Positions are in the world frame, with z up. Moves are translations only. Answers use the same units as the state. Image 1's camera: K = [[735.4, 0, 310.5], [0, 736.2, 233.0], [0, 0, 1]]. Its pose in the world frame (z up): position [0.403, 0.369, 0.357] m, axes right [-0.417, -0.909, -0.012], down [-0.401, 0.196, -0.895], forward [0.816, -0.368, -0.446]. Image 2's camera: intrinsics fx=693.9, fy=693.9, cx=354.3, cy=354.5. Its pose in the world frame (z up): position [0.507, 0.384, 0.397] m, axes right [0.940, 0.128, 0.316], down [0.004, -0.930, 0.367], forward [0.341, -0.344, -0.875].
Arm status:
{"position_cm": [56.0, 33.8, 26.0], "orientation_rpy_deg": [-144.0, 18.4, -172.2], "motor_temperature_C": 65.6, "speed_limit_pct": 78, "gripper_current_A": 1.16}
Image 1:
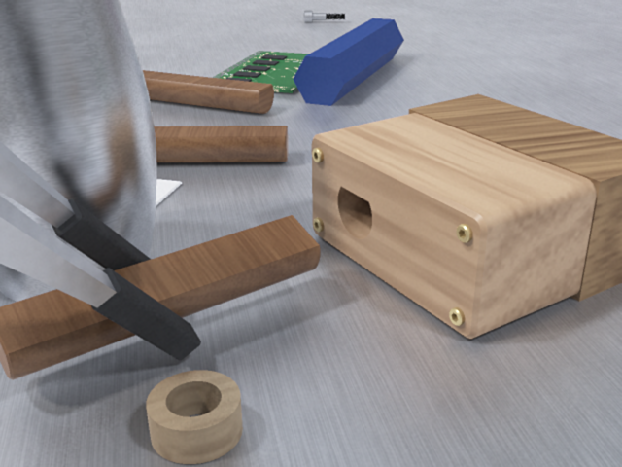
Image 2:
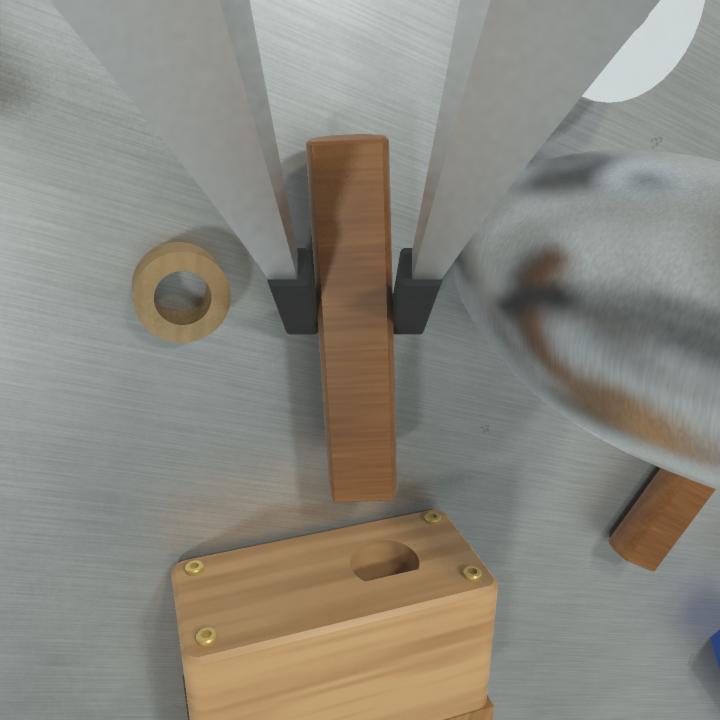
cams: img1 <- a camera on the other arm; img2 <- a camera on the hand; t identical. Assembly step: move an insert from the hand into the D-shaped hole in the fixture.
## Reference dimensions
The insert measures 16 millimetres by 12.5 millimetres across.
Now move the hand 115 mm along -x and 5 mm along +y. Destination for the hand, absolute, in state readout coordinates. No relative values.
[44.5, 34.3, 26.0]
